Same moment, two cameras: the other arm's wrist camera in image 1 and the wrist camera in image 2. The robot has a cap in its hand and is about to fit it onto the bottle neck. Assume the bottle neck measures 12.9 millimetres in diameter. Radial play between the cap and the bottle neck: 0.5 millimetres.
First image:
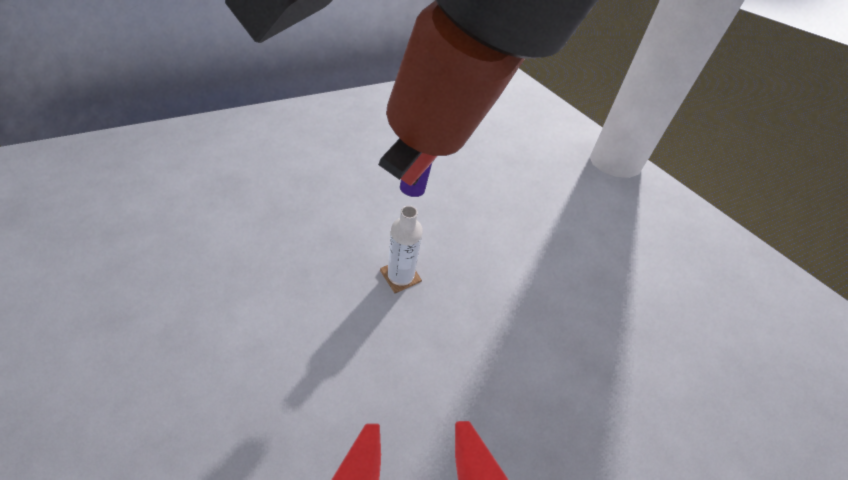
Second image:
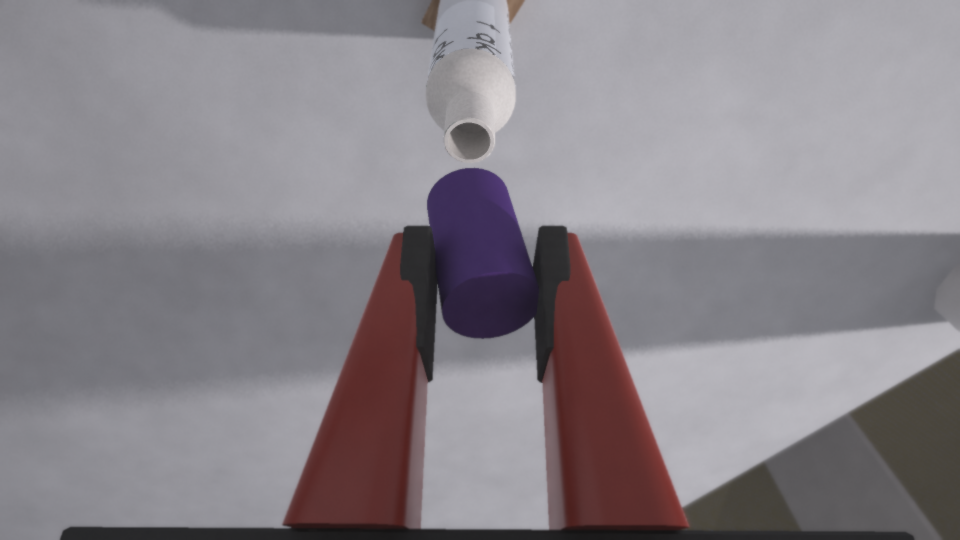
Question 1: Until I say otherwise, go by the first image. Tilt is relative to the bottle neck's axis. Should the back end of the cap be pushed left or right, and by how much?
Left, 4°
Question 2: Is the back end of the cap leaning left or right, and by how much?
Right, 4°
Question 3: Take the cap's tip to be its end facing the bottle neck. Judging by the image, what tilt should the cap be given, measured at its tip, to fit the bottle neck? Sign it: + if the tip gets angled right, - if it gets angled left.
4°
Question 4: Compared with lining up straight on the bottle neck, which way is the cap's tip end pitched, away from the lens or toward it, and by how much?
Toward the lens, 8°
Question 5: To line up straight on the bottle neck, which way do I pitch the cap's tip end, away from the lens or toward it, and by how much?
Away from the lens, 8°
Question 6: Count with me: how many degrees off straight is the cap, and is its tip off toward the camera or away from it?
8 degrees, toward the camera.
